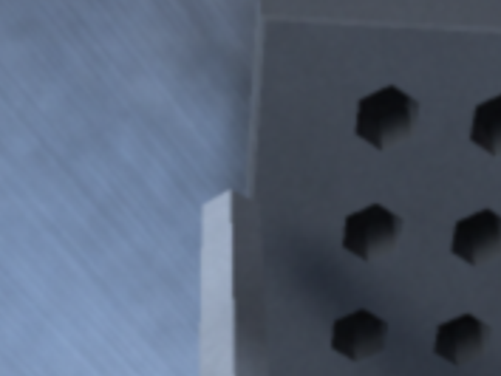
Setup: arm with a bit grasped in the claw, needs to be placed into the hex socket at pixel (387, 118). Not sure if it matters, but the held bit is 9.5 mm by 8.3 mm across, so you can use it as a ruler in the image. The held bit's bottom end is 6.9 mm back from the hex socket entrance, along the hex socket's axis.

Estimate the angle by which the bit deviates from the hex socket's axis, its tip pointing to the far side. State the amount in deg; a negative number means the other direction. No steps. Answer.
0
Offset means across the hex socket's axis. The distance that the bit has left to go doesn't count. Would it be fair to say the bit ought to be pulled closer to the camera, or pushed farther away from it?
pulled
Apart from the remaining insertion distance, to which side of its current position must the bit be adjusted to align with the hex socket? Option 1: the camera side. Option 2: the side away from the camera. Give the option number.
1
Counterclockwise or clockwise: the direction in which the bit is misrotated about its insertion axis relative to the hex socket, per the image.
counterclockwise
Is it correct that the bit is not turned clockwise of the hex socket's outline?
Yes
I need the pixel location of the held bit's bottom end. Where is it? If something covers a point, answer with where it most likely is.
(231, 218)
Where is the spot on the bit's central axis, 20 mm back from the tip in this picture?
(232, 285)
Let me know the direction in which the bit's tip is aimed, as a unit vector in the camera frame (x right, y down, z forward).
[-0.02, -0.63, 0.78]
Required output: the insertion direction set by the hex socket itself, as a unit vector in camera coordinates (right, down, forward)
[-0.02, -0.63, 0.78]
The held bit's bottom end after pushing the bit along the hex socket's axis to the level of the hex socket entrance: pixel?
(230, 197)
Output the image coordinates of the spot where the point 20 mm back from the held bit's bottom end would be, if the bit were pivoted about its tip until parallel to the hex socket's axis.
(232, 285)
